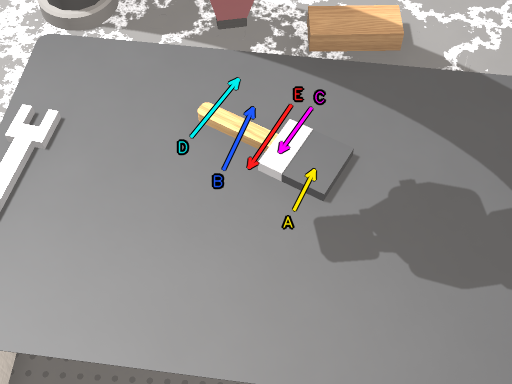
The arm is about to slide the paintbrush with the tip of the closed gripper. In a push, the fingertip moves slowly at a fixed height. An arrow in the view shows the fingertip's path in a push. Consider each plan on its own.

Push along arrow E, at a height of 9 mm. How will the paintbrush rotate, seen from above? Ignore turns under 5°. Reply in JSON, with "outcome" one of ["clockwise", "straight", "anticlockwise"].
{"outcome": "anticlockwise"}

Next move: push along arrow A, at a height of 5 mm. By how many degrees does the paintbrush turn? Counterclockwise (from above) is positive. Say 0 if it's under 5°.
20

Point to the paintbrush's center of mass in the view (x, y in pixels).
(283, 148)
